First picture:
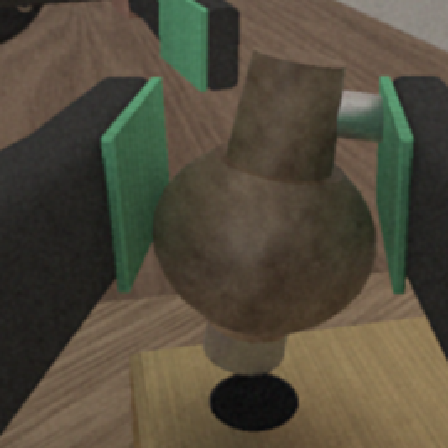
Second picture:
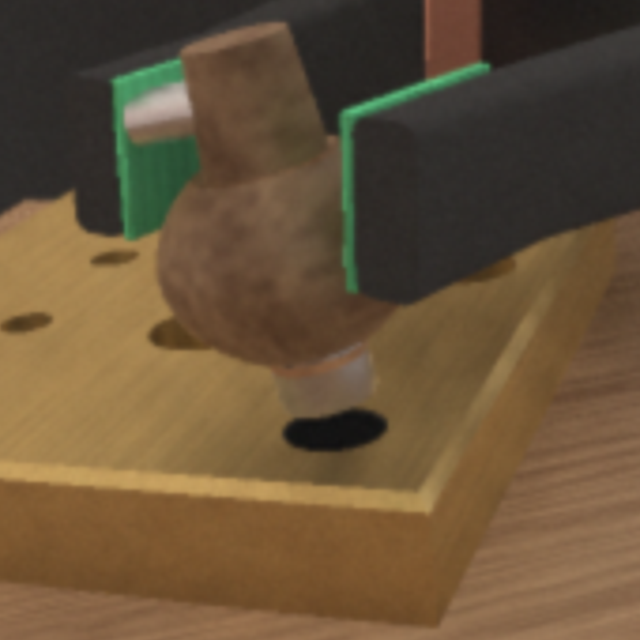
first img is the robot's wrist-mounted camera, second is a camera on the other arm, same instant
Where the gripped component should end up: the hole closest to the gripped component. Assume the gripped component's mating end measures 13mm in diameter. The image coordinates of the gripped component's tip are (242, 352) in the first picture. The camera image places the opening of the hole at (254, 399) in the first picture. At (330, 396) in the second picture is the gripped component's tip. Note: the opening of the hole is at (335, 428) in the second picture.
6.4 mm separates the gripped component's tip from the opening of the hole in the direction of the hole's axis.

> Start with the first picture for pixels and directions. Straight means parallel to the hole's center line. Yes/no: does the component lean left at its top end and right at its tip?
no
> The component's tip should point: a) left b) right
b
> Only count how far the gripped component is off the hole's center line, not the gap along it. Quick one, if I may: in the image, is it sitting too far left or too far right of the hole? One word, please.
left
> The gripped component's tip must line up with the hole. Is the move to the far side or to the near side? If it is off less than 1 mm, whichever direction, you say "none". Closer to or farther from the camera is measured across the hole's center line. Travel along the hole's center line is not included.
near side
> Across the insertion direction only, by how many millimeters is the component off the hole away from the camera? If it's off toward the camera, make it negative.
+3.3 mm
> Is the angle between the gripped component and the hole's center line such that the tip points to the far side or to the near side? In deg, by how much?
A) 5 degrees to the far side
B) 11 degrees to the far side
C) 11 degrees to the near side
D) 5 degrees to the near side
D
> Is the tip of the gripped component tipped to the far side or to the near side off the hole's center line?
near side
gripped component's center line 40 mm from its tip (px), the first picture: (289, 109)
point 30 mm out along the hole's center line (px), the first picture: (260, 228)
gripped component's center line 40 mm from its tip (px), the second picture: (249, 99)
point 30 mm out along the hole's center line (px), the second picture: (314, 212)
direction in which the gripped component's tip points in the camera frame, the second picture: [0.22, 0.88, 0.43]
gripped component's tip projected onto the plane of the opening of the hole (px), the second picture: (334, 441)
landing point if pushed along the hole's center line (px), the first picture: (241, 386)
